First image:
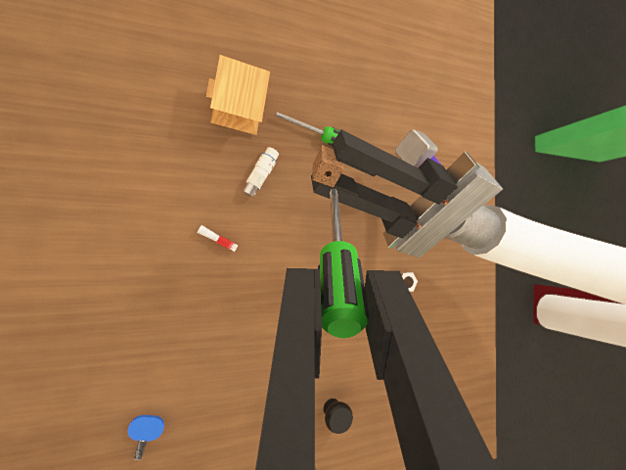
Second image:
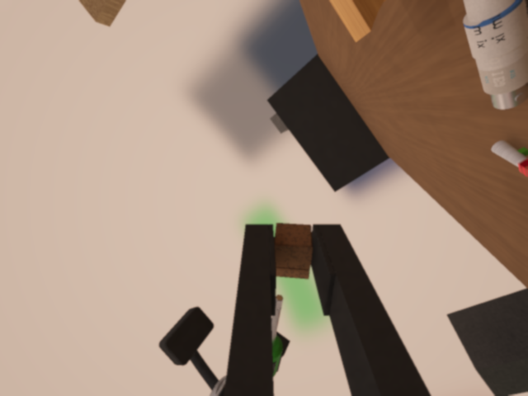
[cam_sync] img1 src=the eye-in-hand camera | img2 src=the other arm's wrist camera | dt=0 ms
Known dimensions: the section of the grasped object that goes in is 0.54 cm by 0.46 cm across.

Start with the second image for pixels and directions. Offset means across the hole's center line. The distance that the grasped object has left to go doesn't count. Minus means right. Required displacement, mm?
-6.3 mm
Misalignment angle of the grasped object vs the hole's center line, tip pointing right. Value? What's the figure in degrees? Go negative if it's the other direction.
5
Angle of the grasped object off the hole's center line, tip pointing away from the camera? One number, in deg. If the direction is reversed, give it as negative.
-3
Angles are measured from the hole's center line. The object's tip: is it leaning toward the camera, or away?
toward
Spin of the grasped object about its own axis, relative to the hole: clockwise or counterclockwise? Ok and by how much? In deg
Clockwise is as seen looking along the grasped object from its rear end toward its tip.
Hard to tell from this view: somewhere between 21° clockwise and 12° counterclockwise. A closer look or another angle would help.
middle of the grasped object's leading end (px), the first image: (333, 191)
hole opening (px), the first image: (328, 174)
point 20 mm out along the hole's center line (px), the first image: (329, 189)
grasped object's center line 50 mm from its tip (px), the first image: (337, 236)
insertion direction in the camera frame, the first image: [0.00, -0.71, 0.71]
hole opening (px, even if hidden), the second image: (291, 265)
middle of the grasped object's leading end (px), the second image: (279, 297)
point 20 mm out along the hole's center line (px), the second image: (289, 288)
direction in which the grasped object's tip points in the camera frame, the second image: [0.07, -0.81, -0.59]
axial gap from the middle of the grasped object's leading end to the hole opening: 29.7 mm
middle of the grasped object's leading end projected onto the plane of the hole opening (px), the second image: (280, 265)
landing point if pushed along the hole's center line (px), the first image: (331, 168)
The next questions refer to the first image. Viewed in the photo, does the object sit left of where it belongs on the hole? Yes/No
No
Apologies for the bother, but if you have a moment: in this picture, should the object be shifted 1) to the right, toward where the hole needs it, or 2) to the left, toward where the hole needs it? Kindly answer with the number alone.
2
